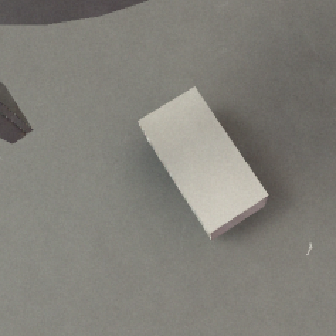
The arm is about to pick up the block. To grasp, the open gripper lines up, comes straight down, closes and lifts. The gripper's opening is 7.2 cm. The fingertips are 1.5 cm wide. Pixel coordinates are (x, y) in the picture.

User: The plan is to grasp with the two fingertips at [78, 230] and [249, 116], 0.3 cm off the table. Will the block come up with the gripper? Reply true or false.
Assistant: true
